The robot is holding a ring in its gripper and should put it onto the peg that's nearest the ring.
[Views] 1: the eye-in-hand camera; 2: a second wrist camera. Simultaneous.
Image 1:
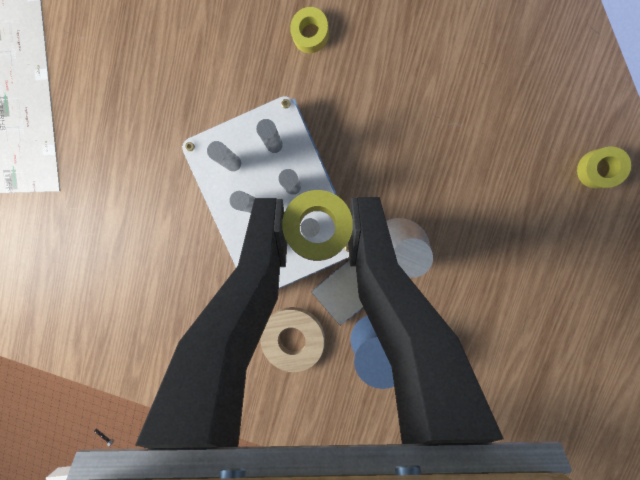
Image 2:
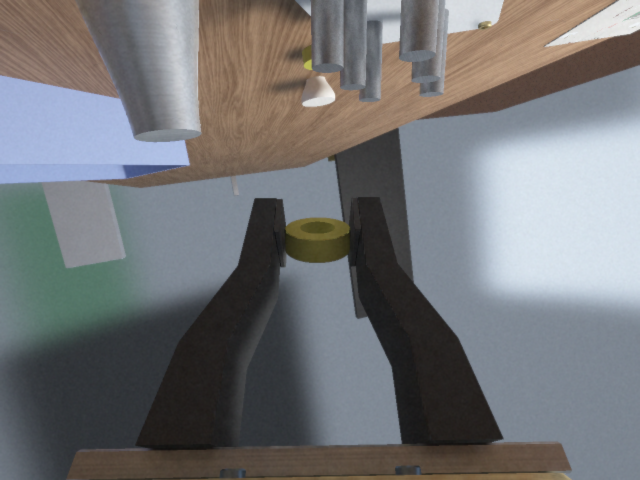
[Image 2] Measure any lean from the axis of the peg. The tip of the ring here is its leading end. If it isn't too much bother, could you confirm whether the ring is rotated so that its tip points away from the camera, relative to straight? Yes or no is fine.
No
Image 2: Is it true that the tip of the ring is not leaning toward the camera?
No
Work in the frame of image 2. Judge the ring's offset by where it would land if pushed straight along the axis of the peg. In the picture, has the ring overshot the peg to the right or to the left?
It has overshot to the left.
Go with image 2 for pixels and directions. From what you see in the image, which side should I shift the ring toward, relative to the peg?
The right
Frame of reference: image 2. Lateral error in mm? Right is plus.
-4.1 mm
